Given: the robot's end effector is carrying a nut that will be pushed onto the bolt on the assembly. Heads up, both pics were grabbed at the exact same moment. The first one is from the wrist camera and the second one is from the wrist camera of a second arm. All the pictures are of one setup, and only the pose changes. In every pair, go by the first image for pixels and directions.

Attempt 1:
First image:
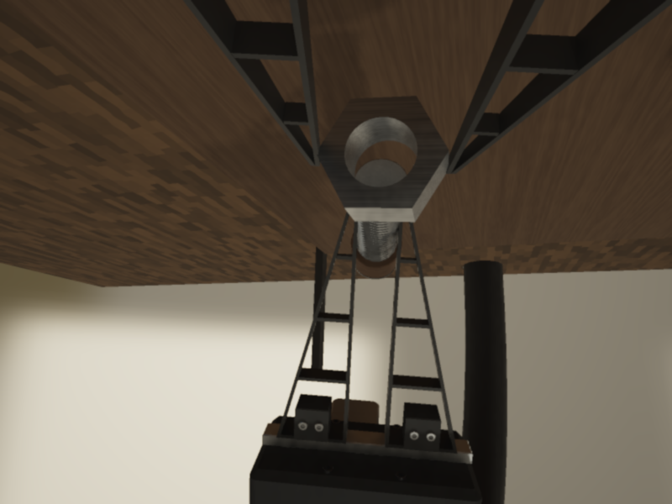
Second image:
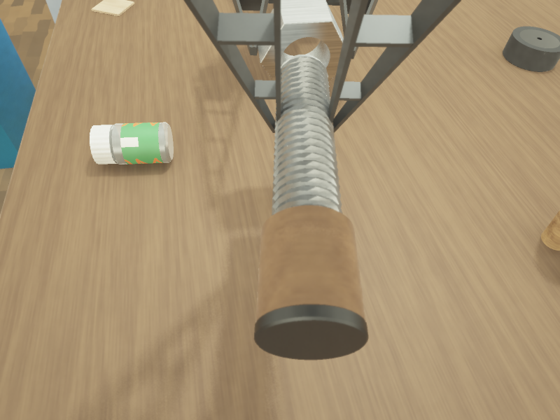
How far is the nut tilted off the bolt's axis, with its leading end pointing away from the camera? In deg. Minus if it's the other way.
6
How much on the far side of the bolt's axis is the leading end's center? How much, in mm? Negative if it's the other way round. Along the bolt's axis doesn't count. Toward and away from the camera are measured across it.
-0.5
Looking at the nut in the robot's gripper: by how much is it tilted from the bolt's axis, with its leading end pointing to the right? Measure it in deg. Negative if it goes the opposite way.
8
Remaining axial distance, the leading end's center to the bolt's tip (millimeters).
13.8 mm

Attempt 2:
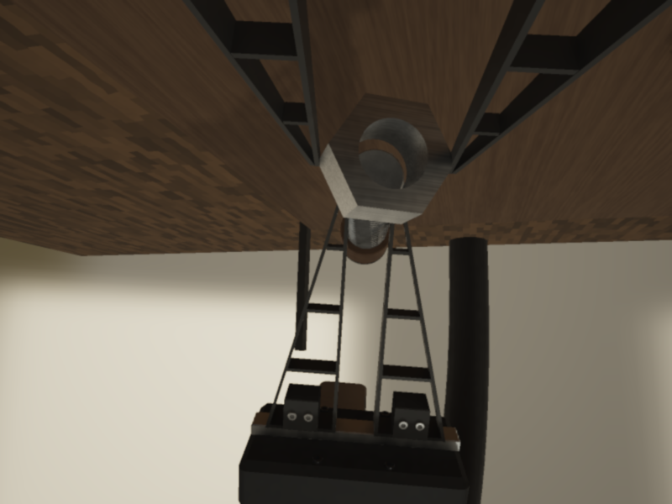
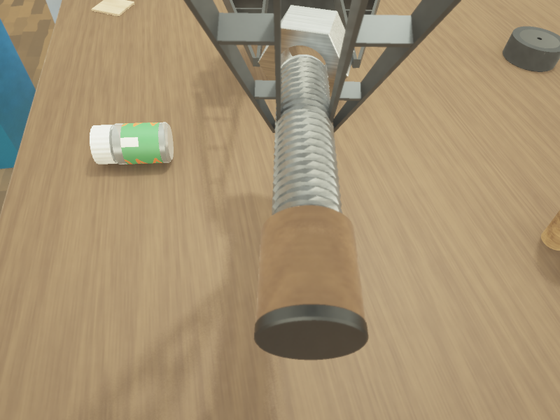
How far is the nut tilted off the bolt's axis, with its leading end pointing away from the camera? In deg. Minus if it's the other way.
1
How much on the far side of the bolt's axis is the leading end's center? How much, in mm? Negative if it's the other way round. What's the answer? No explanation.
0.0
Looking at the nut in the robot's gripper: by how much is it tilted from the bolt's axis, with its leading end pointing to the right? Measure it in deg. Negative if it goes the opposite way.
-14
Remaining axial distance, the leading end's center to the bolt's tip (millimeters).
6.4 mm

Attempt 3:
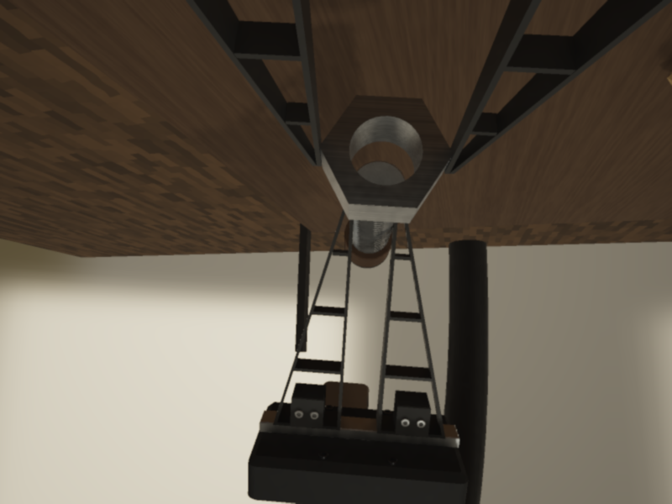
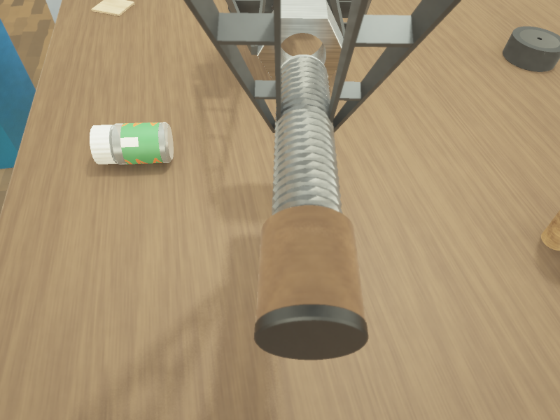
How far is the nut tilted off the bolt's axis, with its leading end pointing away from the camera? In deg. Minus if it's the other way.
0
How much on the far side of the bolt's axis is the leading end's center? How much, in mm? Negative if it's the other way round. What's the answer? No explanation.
0.0
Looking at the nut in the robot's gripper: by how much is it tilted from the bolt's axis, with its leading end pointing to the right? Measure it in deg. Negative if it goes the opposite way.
0
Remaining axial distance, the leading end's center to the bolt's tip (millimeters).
17.4 mm

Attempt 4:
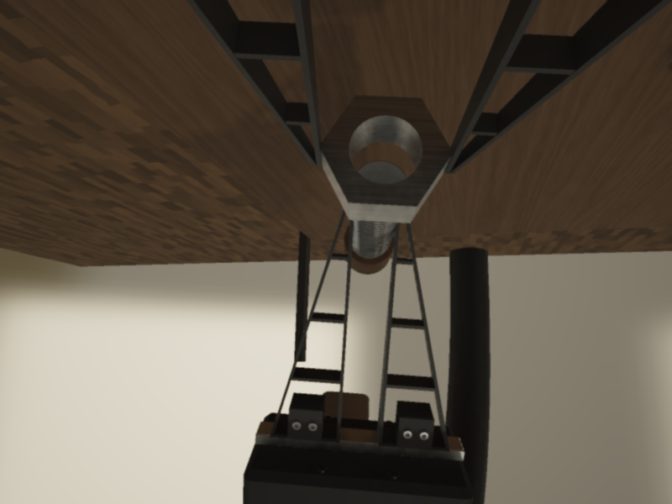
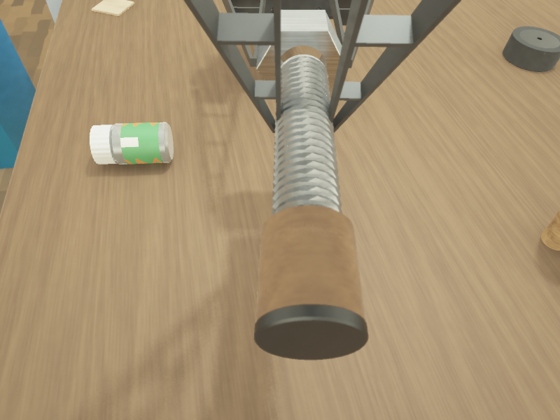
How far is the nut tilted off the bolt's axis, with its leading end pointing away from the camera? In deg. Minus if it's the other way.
0
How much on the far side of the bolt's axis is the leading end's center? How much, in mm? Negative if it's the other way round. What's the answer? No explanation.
2.3
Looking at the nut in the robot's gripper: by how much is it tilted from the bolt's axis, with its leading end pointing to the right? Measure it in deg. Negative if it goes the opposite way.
1
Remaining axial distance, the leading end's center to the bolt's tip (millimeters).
10.1 mm

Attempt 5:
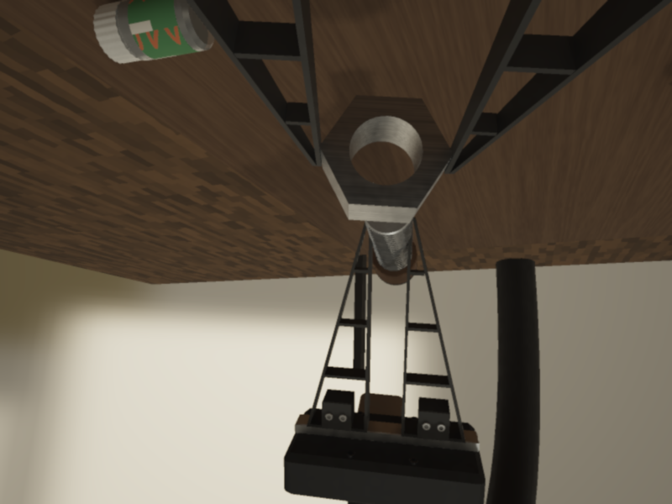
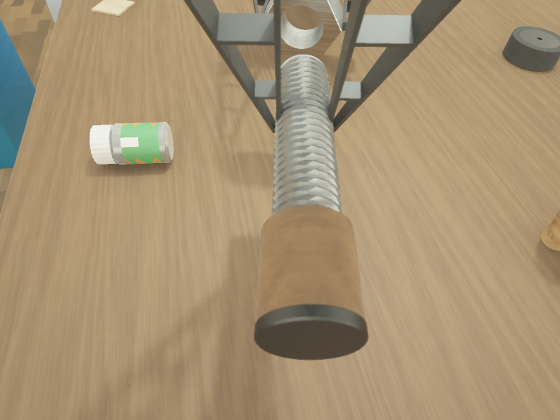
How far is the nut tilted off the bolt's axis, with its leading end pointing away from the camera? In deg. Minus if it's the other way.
4
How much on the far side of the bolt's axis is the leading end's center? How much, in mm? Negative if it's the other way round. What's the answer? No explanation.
-0.1
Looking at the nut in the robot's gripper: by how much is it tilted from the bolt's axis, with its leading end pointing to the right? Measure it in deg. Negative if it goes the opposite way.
-7
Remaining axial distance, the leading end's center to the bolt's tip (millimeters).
46.5 mm

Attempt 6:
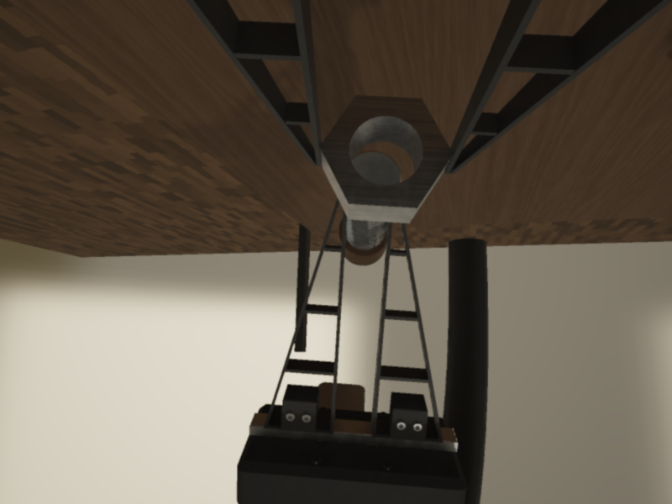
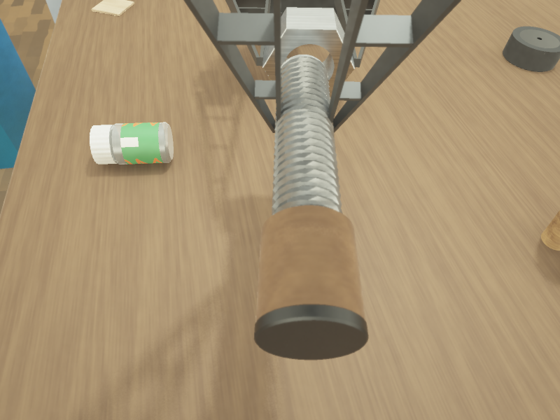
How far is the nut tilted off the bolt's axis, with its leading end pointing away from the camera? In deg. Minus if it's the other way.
0
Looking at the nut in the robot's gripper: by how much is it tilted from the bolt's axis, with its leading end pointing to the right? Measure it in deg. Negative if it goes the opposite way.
0
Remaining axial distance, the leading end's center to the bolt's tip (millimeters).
7.3 mm
